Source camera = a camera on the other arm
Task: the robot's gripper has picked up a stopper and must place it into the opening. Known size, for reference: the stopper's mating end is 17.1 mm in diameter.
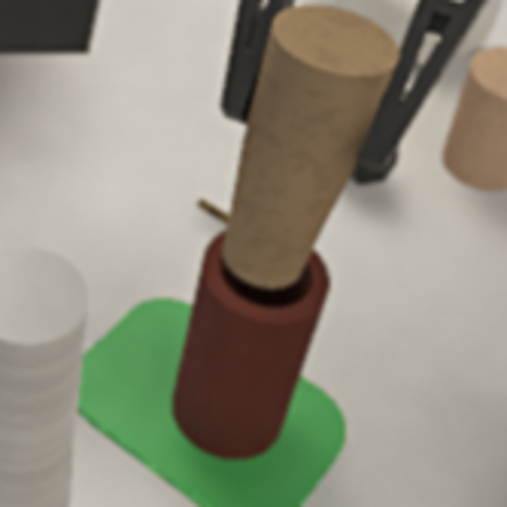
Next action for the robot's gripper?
Swing the stopper's rear end 2° to the left and 6° nearer to the camera, pivoting on its tip. Shift the stopper 1.2 mm to the right and 17.2 mm further from the camera. Then guide it straight in.
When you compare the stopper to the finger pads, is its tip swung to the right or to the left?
left
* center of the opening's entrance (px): (265, 271)
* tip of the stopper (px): (261, 258)
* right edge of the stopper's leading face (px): (300, 271)
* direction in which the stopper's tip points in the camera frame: [-0.12, 0.80, 0.59]
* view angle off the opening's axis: 43°
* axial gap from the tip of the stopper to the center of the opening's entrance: 21.4 mm
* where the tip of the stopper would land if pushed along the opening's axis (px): (240, 338)
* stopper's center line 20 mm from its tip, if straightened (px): (285, 172)
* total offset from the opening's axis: 17.3 mm
